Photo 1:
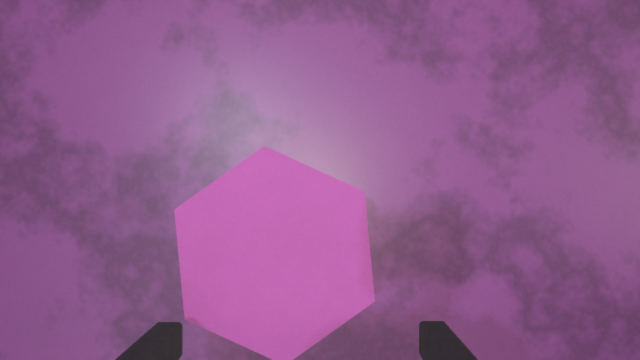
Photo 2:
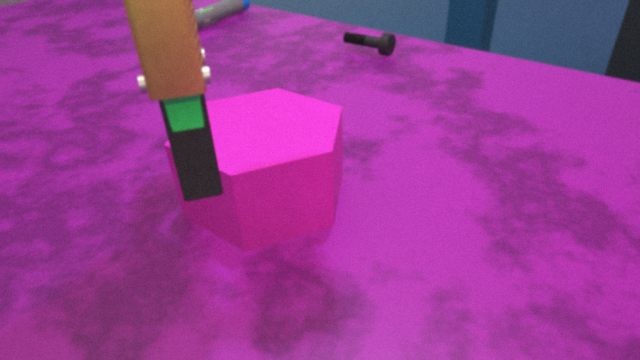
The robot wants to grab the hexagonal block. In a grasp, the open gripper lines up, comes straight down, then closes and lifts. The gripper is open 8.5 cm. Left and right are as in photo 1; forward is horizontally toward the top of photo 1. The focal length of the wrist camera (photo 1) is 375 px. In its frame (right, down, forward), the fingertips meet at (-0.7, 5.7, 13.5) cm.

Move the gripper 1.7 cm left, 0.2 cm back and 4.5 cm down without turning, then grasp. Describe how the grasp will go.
It slips out as the fingers close.

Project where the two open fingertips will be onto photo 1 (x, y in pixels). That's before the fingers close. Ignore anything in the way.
(180, 304) and (357, 304)

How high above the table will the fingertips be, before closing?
0.3 cm

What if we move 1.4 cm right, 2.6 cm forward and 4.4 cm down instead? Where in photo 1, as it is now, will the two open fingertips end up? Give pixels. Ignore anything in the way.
(245, 246) and (423, 246)

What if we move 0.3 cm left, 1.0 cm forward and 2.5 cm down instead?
(196, 291) and (395, 290)

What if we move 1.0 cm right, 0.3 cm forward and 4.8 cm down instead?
(239, 292) and (413, 291)
